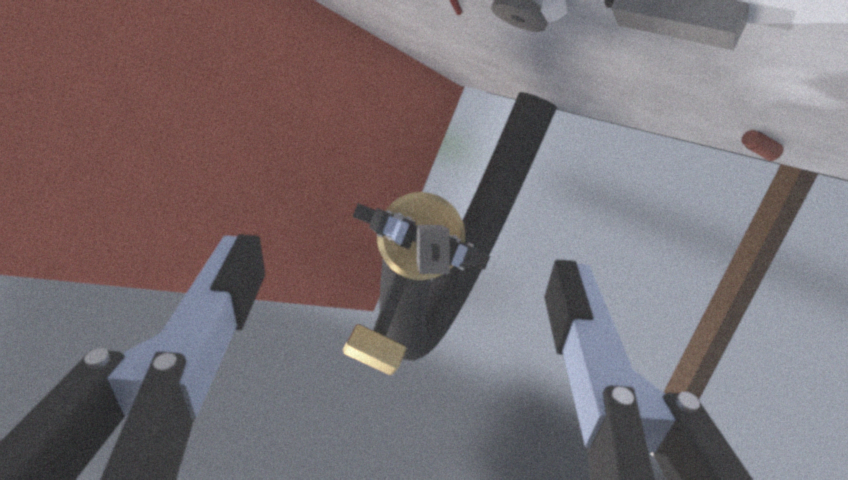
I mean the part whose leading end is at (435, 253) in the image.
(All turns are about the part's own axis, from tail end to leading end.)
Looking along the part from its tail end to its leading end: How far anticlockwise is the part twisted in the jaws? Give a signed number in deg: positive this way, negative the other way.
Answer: -22
